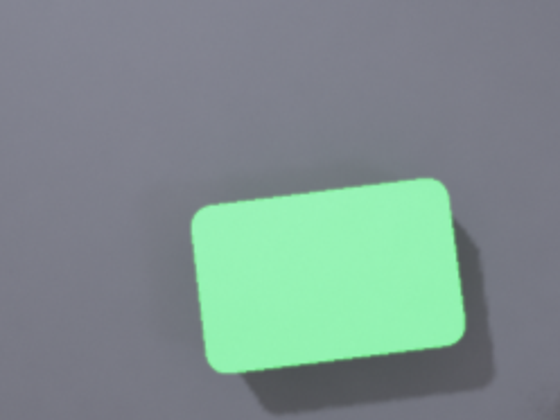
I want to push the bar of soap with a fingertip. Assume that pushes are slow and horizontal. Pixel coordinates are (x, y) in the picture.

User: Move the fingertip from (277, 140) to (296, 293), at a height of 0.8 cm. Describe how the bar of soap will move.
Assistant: It slides, and turns counterclockwise by about 20° (seen from above).

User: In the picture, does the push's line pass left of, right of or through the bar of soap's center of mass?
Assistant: Left of it

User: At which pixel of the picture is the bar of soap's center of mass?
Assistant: (329, 274)
